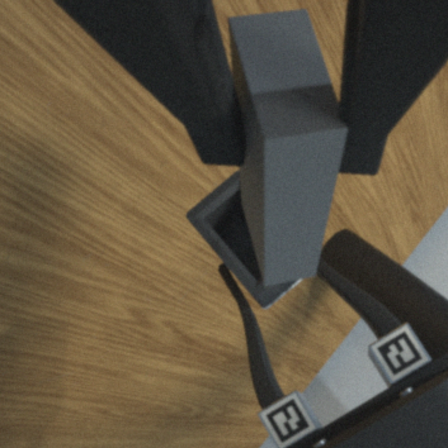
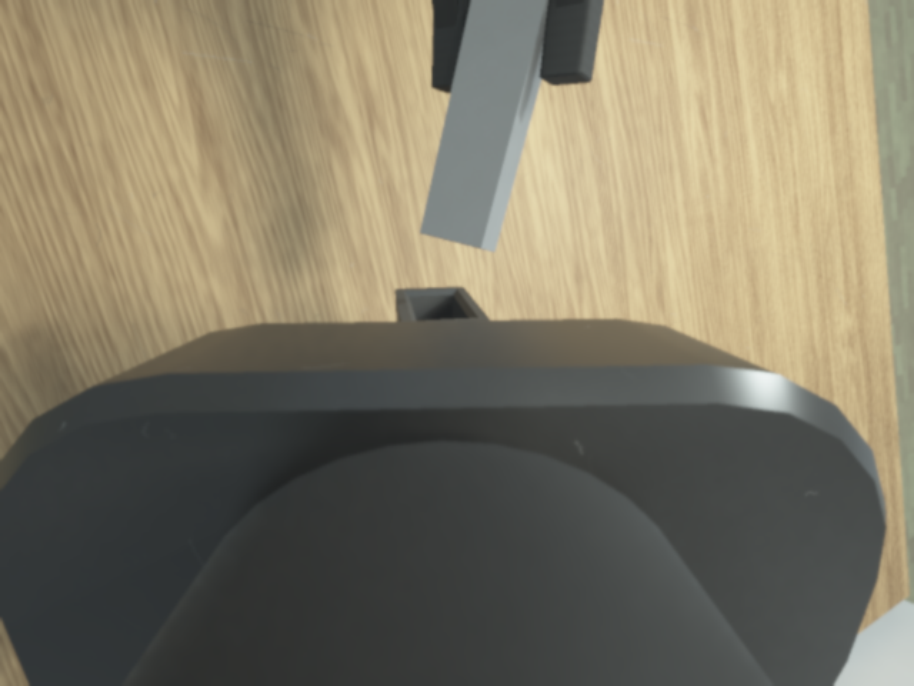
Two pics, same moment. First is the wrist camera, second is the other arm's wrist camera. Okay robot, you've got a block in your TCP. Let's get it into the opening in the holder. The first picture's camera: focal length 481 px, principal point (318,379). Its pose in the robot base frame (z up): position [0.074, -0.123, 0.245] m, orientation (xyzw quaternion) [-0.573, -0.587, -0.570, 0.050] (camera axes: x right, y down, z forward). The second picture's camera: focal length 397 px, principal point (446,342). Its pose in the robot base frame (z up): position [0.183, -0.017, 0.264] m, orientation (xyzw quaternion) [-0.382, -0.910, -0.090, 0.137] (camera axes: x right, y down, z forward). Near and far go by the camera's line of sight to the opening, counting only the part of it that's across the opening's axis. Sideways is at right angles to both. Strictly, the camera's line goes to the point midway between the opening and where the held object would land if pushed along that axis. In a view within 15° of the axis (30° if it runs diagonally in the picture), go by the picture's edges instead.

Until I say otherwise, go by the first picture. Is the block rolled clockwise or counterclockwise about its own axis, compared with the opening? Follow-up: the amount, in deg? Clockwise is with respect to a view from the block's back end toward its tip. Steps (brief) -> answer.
Across its tip, its midline runs from (253,244) to (302,234)
Matched to the opening, that would run from (258,253) to (297,226)
So it's rolled about 25° clockwise
=> clockwise, 25°
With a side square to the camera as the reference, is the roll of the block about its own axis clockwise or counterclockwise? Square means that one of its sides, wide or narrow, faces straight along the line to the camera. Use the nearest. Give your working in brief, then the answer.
Across its tip, its midline runs from (253,244) to (302,234)
Square to the camera, that would run from (252,237) to (303,241)
So it's rolled about 17° counterclockwise
=> counterclockwise
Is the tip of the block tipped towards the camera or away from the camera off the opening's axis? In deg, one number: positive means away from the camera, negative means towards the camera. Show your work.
Tip at (278,239)
50 mm back along its center line: (284,121)
If it were straight, that would be at (254,169)
The difference has a component of 36.2 px away from the camera
At about 4.41 px/mm, that's 36.2 / 4.41 = 8.2 mm
Its back end leans asin(8.2 / 50) = 9° that way, so its tip points towards the camera
=> -9
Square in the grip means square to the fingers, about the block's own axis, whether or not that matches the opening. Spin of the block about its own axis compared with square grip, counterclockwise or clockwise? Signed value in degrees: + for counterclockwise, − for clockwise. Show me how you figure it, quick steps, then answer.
Across its tip, its midline runs from (253,244) to (302,234)
Square in the fingers, that would run from (252,236) to (303,242)
So it's rolled about 19° counterclockwise
=> 19
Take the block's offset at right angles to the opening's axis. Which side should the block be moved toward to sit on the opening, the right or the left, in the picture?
left
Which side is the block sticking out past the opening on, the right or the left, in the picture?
right
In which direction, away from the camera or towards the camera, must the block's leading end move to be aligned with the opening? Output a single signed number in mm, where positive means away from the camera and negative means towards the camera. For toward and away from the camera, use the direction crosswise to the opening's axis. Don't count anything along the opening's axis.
14.5
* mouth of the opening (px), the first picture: (247,233)
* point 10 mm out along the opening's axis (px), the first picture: (242,224)
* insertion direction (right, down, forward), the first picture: [0.02, 0.02, 1.00]
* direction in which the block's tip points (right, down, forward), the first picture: [-0.11, 0.25, 0.96]
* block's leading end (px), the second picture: (461,243)
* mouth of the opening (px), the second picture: (437,302)
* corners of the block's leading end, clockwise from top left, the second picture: (419,233), (446,240), (494,252), (480,249)
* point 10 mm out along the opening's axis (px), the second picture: (437,274)
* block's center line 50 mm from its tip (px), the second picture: (508,54)
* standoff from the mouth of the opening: 22.9 mm
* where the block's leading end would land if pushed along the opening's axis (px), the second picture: (459,317)
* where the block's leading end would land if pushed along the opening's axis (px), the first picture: (284,258)
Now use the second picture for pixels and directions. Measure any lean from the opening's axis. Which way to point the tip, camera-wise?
Away from the camera.
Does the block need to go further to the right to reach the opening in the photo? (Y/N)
N
